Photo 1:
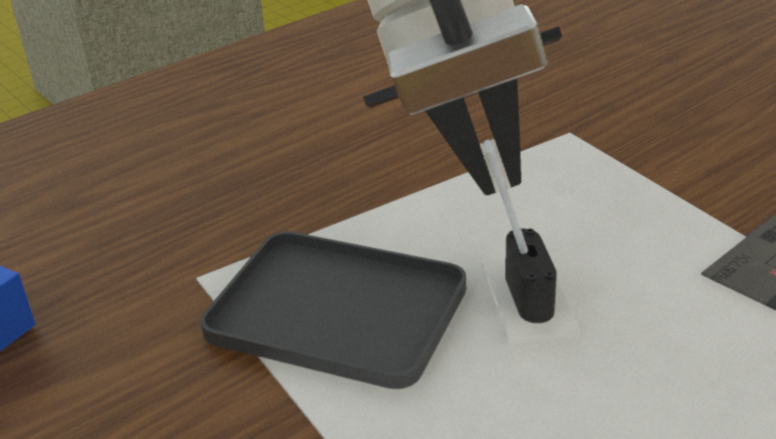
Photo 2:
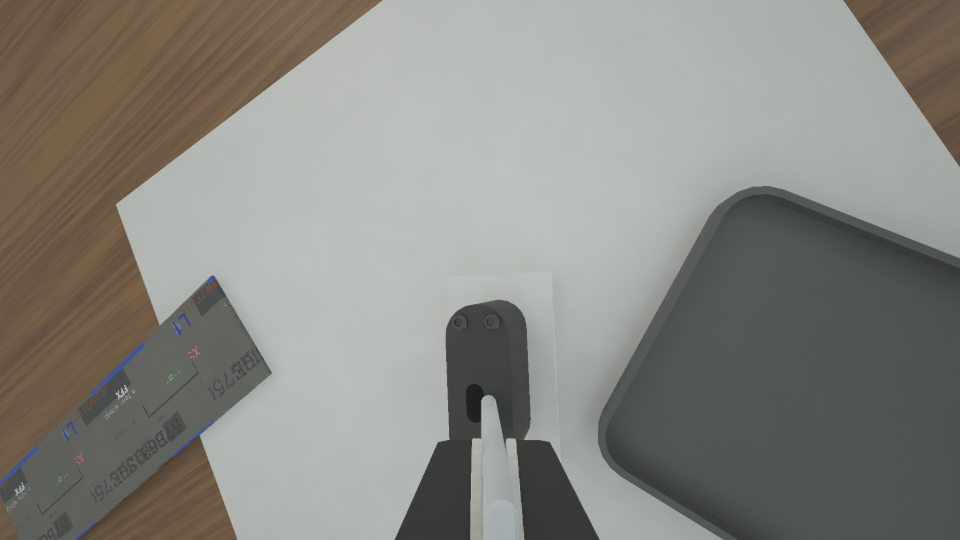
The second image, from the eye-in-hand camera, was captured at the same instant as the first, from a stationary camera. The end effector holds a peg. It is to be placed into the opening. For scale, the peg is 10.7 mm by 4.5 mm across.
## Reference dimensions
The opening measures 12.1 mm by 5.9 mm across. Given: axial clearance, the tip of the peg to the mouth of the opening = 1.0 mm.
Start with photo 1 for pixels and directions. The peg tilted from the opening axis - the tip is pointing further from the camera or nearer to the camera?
further
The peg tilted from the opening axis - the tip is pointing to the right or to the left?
right
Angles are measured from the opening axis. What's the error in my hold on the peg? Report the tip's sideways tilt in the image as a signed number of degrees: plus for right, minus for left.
15°
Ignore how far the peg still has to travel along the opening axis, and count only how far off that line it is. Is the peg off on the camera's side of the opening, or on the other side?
the other side
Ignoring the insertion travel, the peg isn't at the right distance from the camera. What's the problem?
It's too far from the camera.
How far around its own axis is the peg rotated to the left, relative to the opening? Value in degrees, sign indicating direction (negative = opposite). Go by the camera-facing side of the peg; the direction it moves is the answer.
2
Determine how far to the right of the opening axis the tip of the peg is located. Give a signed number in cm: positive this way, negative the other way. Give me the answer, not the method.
-0.5
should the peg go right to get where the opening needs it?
yes
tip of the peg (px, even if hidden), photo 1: [522, 248]
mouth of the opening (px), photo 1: [531, 250]
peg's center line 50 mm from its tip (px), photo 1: [502, 185]
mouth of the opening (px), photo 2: [475, 403]
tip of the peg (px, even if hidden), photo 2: [488, 412]
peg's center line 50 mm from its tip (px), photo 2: [493, 466]
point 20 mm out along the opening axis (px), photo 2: [453, 424]
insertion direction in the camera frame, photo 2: [0.28, 0.02, 0.96]
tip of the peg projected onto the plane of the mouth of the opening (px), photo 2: [489, 411]
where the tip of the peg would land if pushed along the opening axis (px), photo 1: [522, 249]
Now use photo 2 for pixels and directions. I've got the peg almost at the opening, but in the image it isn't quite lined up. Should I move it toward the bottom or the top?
top
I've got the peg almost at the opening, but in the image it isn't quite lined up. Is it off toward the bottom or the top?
bottom
